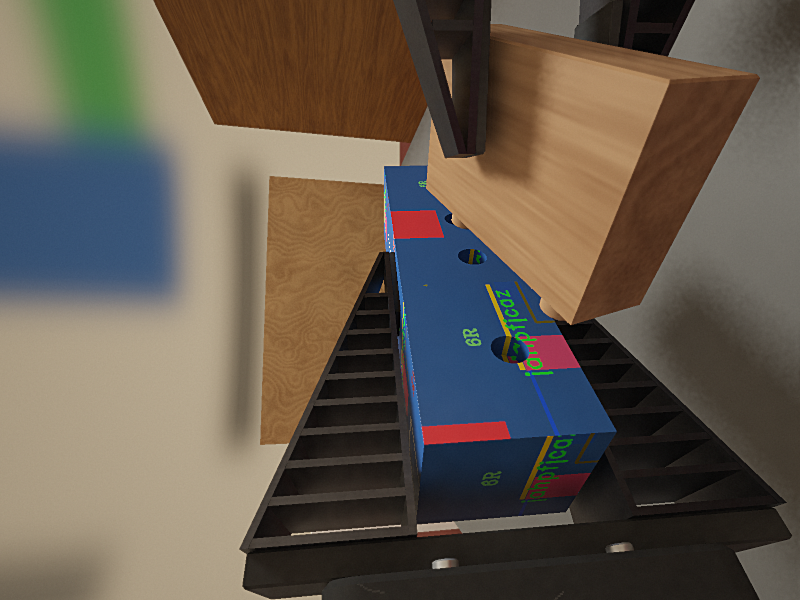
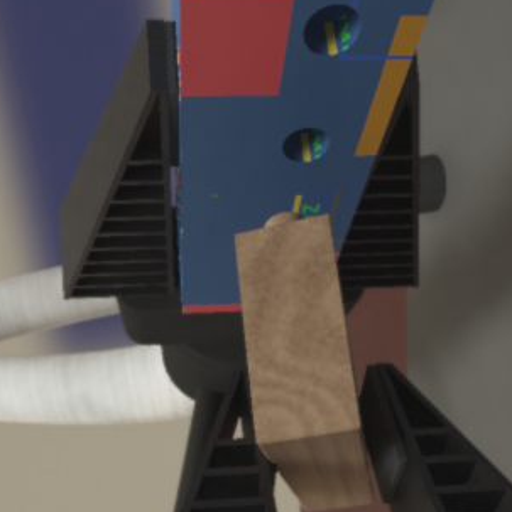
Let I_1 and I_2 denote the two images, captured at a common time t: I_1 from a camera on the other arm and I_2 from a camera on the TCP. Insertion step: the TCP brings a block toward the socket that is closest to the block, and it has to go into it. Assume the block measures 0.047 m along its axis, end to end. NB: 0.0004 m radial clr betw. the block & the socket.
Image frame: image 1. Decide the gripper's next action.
Twist the block 17.2° clockwise, as seen from its back end. Move the block 2.5 mm left and 2.7 mm away from the camera. Then slide it straight in.

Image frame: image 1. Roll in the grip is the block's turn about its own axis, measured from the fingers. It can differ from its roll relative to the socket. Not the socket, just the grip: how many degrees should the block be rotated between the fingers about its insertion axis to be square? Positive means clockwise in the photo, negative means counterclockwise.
17.2°
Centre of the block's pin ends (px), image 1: [505, 260]
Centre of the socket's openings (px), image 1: [488, 296]
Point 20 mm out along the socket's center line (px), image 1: [500, 235]
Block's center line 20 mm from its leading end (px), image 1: [523, 185]
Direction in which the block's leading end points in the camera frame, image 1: [-0.03, 0.77, 0.63]
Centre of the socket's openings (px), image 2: [290, 212]
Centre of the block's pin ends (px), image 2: [300, 276]
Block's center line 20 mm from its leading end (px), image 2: [311, 357]
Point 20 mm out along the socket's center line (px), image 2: [299, 290]
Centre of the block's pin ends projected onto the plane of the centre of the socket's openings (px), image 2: [293, 221]
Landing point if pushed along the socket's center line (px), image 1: [496, 304]

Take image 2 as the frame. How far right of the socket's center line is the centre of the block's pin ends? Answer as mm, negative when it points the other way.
0.5
